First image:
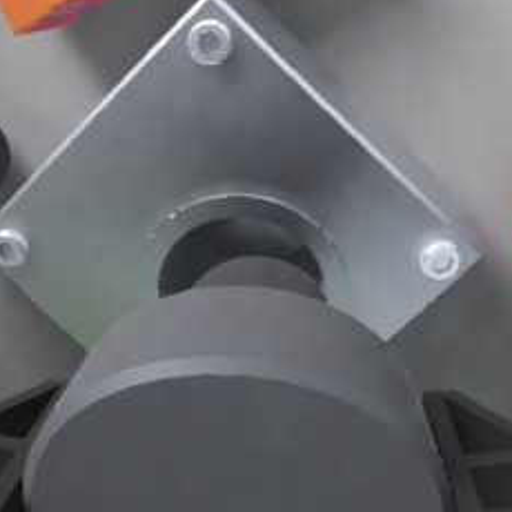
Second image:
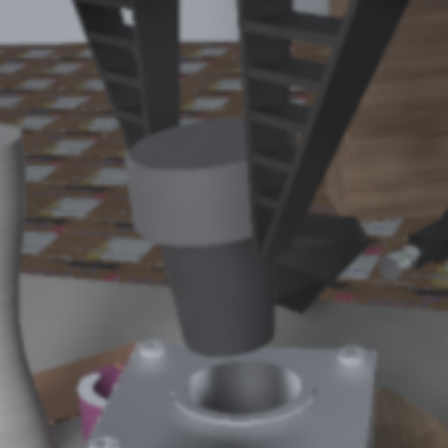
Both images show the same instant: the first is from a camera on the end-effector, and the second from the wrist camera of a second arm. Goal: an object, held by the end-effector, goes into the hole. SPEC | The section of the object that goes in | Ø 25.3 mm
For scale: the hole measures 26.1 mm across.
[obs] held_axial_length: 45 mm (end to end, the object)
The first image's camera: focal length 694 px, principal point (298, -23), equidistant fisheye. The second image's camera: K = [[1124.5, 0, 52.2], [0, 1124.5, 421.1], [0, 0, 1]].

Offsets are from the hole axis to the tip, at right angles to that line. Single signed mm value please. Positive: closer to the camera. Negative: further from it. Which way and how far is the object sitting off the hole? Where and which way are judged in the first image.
1.6
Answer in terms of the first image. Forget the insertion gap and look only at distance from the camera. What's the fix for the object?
Move it away from the camera.
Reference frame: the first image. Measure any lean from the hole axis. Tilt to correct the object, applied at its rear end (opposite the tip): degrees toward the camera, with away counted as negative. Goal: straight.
-4°
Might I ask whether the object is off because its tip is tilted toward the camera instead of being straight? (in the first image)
No
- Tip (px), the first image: (257, 324)
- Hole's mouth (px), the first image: (241, 294)
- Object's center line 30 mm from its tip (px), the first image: (244, 444)
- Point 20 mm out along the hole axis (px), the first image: (228, 359)
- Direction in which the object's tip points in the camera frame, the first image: [-0.01, 0.07, 1.00]
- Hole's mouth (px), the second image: (242, 386)
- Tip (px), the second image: (228, 336)
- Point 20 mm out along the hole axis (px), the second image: (240, 306)
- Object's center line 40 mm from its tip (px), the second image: (210, 166)
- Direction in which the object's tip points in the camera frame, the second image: [0.17, 0.86, 0.49]
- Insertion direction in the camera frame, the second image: [0.11, 0.87, 0.48]
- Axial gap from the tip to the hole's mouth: 11.9 mm
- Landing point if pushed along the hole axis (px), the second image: (230, 382)
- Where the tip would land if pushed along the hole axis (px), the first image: (262, 288)
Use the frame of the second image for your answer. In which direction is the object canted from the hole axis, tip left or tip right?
Right
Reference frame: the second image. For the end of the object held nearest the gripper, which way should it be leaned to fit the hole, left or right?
right
